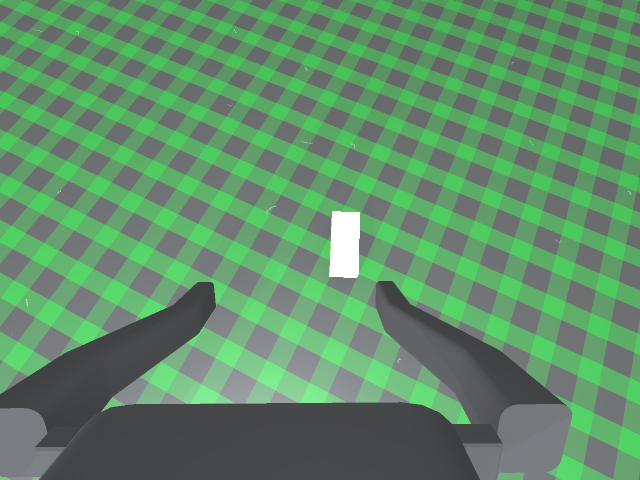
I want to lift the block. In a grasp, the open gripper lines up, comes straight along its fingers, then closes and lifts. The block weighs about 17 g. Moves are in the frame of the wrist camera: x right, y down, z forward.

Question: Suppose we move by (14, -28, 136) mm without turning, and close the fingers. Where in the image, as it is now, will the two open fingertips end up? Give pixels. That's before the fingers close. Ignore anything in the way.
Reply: (282, 235) and (365, 235)

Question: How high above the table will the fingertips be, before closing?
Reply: 12 mm

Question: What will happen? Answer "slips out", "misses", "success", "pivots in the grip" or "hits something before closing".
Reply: success

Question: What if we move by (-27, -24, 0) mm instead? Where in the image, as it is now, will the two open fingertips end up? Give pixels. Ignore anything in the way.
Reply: (154, 241) and (315, 241)

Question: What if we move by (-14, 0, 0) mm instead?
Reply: (183, 295) and (344, 294)

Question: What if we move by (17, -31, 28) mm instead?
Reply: (264, 228) and (399, 227)

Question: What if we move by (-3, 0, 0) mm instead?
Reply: (208, 295) and (368, 294)
